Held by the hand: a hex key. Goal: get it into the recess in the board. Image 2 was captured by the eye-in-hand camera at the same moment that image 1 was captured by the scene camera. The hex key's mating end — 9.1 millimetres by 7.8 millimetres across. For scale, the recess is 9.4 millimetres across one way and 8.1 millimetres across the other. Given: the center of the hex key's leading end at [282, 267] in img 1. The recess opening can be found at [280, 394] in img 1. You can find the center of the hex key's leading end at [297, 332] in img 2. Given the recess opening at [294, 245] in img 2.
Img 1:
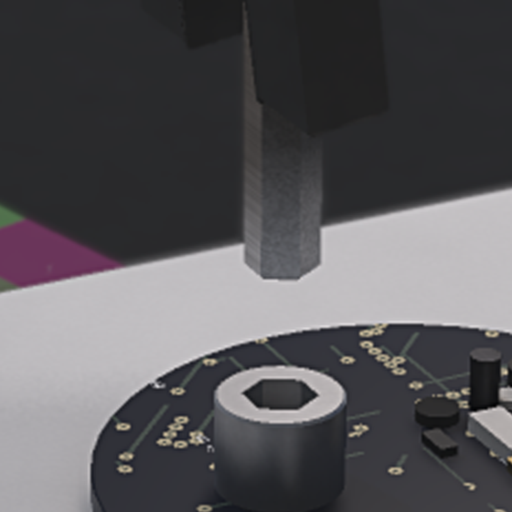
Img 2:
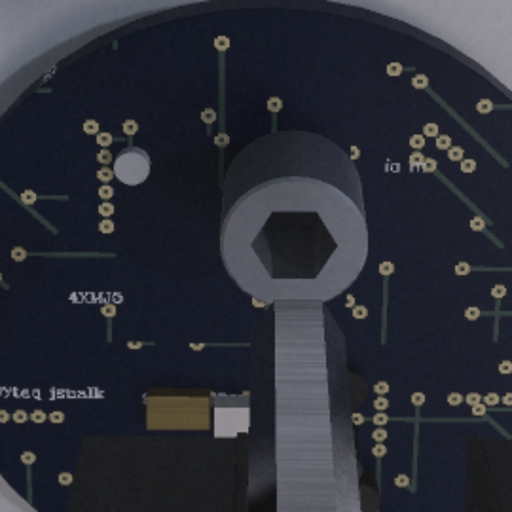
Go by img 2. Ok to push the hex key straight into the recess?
Yes. It's lined up and straight, so push it straight in.
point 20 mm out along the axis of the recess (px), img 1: [281, 240]
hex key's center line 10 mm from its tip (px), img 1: [282, 188]
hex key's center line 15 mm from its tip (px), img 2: [301, 428]
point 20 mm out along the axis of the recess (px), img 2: [298, 352]
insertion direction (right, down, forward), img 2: [0.00, -0.31, 0.95]
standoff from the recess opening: 16.6 mm
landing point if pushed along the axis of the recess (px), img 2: [294, 245]
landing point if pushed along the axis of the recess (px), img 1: [280, 394]
